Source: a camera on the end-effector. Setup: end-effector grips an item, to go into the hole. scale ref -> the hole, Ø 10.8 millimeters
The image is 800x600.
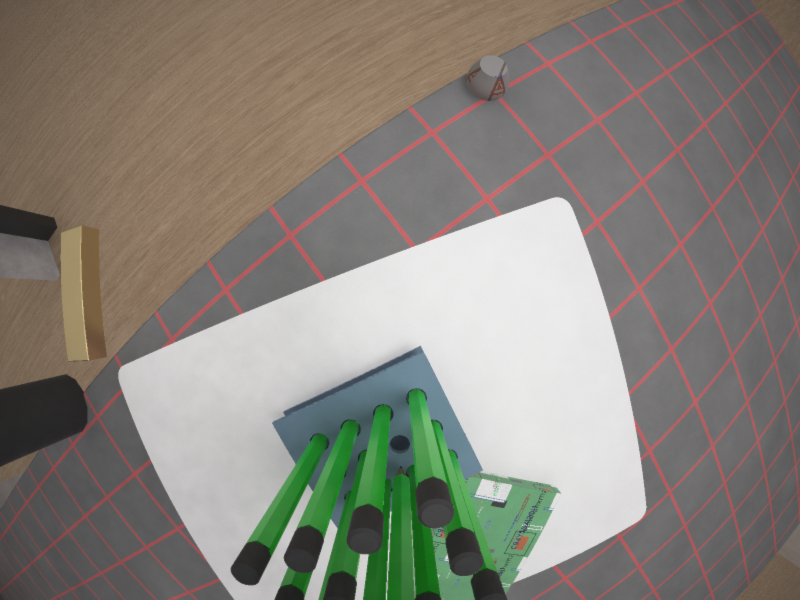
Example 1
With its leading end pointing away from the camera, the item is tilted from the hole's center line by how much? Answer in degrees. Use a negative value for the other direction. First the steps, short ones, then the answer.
Leading end at [401, 466]
50 mm back along its center line: [400, 513]
If it were straight, that would be at [401, 516]
The difference has a component of 3.2 px towards the camera
At about 1.94 px/mm, that's 3.2 / 1.94 = 1.6 mm
Its rear end leans asin(1.6 / 50) = 2° that way, so its leading end points away from the camera
Final answer: 2

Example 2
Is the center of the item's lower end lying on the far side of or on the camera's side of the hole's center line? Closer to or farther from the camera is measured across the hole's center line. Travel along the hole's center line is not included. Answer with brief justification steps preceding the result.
Leading end at [401, 466], hole at [399, 444]
Gap along the axis ≈ 3.4 mm
Pushed straight in, it lands at [400, 464]
Its miss has a component of 19.8 px away from the camera
Scale that way ≈ 1.66 px/mm
Offset = 19.8 / 1.66 = 11.9 mm
Final answer: Far side

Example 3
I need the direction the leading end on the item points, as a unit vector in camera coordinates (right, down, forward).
[0.00, 0.03, 1.00]
